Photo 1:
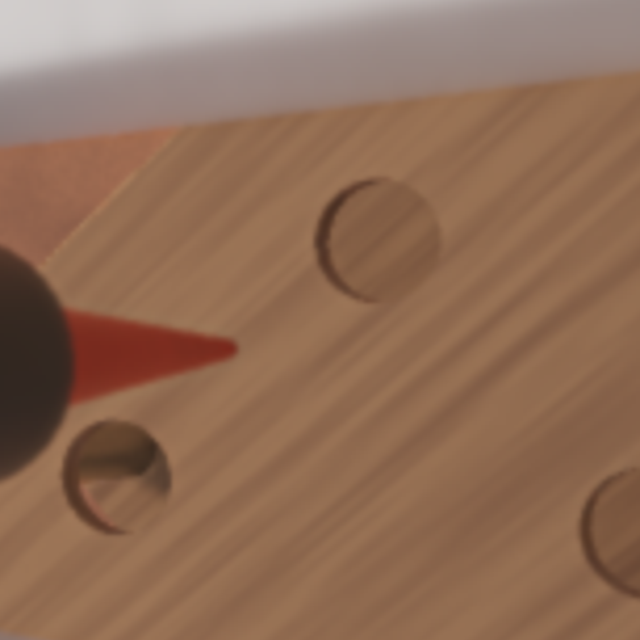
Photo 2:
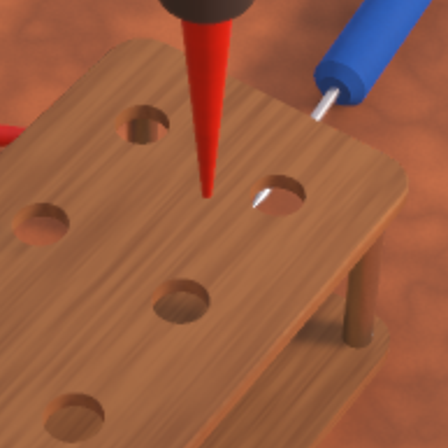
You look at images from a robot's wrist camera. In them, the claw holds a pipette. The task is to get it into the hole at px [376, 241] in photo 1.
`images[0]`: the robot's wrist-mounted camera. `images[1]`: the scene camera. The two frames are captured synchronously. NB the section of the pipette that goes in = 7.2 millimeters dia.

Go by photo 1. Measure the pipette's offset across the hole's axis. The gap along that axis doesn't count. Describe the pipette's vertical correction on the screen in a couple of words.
Move it up

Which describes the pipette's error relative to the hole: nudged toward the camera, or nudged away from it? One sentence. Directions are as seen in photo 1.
It's nudged away from the camera.

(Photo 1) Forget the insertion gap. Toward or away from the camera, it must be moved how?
Toward the camera
